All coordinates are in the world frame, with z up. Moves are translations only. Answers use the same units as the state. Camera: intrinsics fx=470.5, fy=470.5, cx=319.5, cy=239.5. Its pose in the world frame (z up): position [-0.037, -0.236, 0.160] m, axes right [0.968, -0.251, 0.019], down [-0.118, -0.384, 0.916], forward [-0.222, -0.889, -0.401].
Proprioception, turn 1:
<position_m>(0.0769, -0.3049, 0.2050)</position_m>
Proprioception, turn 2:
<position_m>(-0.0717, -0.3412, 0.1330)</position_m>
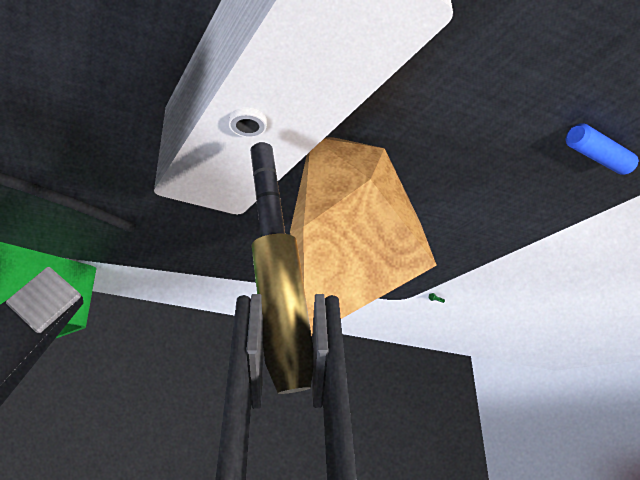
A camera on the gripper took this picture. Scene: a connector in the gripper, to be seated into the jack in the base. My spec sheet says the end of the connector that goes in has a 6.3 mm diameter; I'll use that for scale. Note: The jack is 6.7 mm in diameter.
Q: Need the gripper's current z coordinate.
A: 0.1330
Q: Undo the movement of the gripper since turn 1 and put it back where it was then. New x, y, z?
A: (0.0769, -0.3049, 0.2050)
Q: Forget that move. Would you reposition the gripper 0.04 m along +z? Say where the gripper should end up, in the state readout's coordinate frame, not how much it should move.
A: (-0.0717, -0.3412, 0.1730)
